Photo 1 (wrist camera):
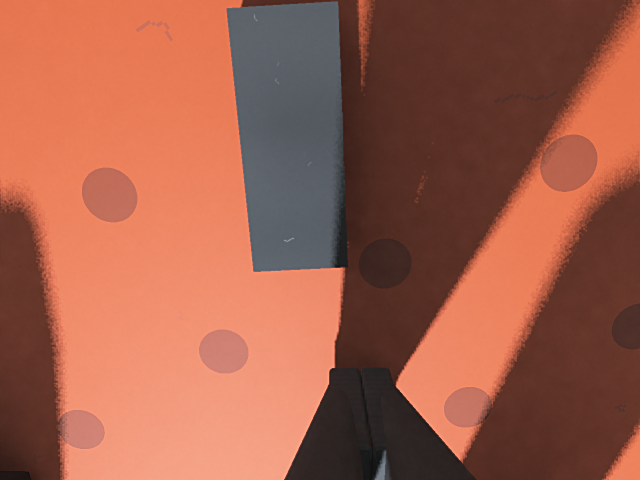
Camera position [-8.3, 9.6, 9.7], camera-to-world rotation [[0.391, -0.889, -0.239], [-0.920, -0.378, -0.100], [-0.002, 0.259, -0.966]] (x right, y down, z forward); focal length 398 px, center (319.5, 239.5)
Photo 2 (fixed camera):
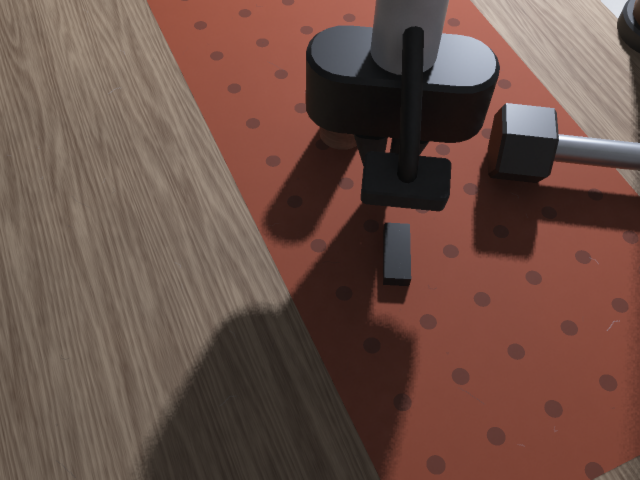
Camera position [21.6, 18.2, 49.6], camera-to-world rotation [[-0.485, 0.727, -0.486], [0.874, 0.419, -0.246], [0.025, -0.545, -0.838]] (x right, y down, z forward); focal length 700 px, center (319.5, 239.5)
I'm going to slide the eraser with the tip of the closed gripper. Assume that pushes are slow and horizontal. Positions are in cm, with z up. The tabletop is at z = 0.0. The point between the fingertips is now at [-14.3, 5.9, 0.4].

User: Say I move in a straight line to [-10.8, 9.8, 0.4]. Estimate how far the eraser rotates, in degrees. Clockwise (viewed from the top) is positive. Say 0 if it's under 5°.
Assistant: 7

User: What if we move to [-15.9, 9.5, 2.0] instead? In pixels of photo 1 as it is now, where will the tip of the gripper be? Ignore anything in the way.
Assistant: [193, 442]

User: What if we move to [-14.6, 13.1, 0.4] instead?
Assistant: [95, 313]
